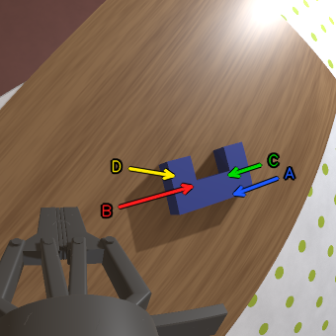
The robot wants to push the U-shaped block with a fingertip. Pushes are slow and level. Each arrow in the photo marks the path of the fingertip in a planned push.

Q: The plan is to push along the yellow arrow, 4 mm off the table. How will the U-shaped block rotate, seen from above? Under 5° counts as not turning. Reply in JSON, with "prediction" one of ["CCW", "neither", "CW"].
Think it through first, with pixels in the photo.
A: The push goes from (129, 168) to (172, 175).
In the photo, it goes mostly right.
The center of mass is at (209, 181).
The push's line passes through the center of mass.
Pushing right, through the center of mass, slides it with almost no turn.
Answer: {"prediction": "neither"}
